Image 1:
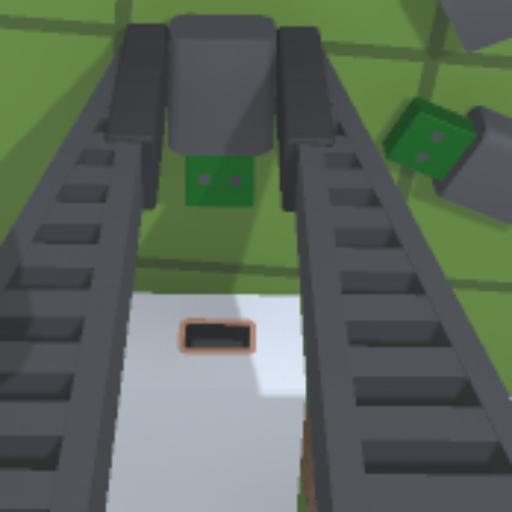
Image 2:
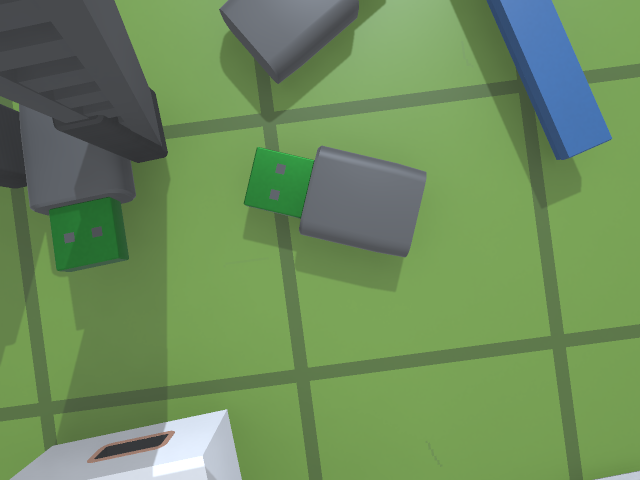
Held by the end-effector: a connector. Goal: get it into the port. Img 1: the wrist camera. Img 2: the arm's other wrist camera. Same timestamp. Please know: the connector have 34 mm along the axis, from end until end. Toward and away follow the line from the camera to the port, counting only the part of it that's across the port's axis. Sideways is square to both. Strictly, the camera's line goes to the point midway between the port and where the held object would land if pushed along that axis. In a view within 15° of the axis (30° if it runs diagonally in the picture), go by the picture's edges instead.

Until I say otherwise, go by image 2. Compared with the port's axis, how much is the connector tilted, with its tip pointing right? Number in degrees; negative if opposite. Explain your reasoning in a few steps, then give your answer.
Tip at [93, 265]
20 mm back along its center line: [79, 165]
If it were straight, that would be at [72, 162]
The difference has a component of 6.8 px right
At about 5.84 px/mm, that's 6.8 / 5.84 = 1.2 mm
Its back end leans asin(1.2 / 20) = 3° that way, so its tip points left
=> -3
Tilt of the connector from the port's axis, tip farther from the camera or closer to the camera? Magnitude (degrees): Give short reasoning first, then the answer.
Tip at [93, 265]
20 mm back along its center line: [79, 165]
If it were straight, that would be at [72, 162]
The difference has a component of 2.9 px farther from the camera
At about 1.28 px/mm, that's 2.9 / 1.28 = 2.3 mm
Its back end leans asin(2.3 / 20) = 7° that way, so its tip points closer to the camera
=> 7° closer
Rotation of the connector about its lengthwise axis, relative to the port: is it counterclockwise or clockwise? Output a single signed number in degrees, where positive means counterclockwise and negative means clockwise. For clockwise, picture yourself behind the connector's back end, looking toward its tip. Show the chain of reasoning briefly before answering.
Across its tip, its midline runs from [63, 271] to [124, 258]
Matched to the port, that would run from [63, 271] to [124, 258]
So it's rolled about 0°
=> 0
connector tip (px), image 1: [219, 199]
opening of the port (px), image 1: [217, 336]
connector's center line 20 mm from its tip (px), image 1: [221, 100]
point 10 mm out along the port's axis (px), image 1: [218, 299]
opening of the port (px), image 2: [132, 446]
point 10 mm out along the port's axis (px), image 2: [121, 395]
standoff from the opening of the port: 35.3 mm
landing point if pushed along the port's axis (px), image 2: [131, 446]
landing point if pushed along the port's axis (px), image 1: [217, 336]
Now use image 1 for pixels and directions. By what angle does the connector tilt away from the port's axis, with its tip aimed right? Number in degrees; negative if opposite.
0
